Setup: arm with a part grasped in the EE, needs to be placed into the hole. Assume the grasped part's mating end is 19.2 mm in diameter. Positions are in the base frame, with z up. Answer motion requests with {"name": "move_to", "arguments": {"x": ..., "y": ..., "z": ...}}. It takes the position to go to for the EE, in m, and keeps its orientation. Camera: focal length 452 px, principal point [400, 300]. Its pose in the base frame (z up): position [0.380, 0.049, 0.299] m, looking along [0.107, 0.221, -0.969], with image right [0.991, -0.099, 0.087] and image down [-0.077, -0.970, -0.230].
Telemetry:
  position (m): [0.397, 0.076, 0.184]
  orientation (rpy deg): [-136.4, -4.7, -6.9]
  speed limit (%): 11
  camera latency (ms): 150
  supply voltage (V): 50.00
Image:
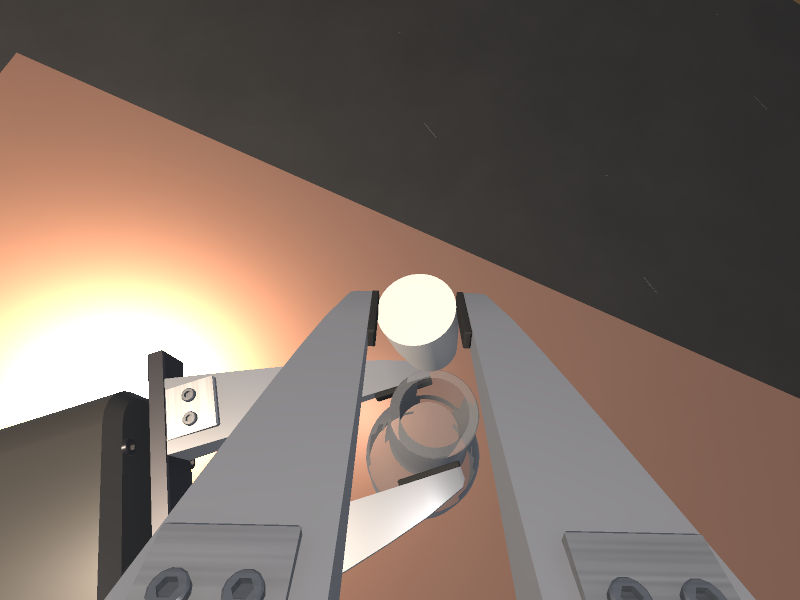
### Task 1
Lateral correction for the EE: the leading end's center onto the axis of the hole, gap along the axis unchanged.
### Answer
{"name": "move_to", "arguments": {"x": 0.395, "y": 0.058, "z": 0.189}}

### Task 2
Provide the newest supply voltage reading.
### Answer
50.00 V
